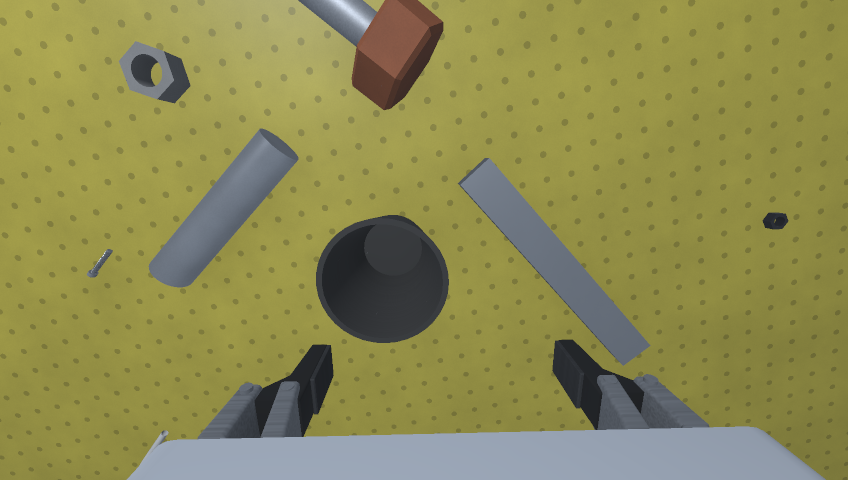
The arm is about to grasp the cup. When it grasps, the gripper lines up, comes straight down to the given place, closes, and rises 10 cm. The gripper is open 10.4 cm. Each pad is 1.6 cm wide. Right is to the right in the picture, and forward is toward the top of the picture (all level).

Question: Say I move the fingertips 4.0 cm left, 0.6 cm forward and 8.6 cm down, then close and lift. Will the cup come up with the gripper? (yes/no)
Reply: yes
